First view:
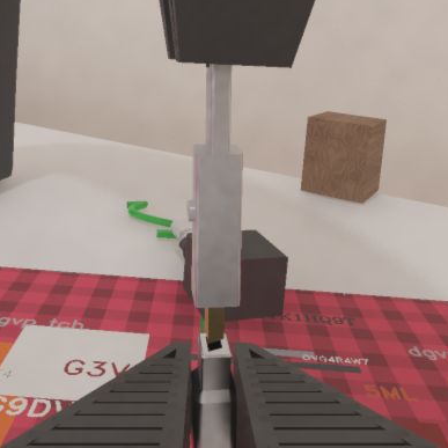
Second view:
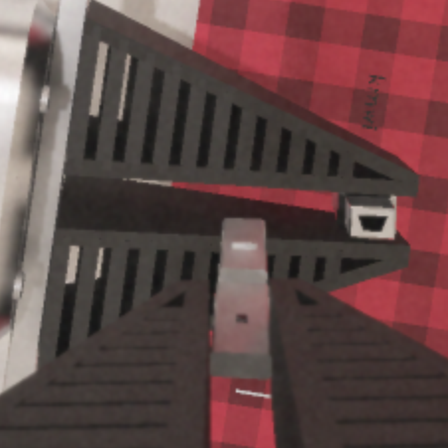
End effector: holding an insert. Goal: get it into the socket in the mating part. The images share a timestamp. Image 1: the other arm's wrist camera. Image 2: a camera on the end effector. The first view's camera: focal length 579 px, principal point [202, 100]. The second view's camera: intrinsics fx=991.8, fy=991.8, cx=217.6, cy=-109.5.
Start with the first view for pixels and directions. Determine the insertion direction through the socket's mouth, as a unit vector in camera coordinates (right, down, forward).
[-0.01, 0.99, 0.14]
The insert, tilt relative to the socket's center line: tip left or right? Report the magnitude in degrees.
0°
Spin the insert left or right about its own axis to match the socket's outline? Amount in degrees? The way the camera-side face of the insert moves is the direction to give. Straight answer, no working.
0°
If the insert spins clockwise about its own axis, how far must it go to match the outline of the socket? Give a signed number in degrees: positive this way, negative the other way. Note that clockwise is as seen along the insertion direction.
0
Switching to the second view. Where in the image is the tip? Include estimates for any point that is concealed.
[243, 227]
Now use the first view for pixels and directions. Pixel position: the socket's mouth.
[214, 343]
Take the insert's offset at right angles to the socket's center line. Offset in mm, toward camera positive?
25.2 mm
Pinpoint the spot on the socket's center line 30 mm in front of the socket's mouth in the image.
[216, 205]
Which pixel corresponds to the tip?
[214, 334]
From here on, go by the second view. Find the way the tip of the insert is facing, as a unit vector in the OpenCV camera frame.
[0.03, 0.03, 1.00]
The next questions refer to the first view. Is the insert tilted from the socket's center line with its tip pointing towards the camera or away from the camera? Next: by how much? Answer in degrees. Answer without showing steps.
0°
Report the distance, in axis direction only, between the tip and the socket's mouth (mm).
16.6 mm
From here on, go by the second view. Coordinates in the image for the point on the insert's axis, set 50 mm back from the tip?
[240, 350]
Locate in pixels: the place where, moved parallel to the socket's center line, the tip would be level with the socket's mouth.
[244, 200]
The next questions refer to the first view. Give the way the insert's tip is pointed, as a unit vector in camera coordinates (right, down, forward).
[-0.01, 0.99, 0.14]
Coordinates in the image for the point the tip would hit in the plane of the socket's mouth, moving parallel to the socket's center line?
[212, 427]
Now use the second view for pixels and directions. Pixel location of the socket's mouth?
[372, 223]
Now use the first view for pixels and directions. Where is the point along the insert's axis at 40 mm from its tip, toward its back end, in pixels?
[218, 90]
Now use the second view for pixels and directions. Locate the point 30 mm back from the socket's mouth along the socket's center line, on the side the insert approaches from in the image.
[395, 280]
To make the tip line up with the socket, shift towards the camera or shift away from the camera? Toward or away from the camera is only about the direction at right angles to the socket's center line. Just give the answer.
Away
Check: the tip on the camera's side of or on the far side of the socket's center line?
Camera's side
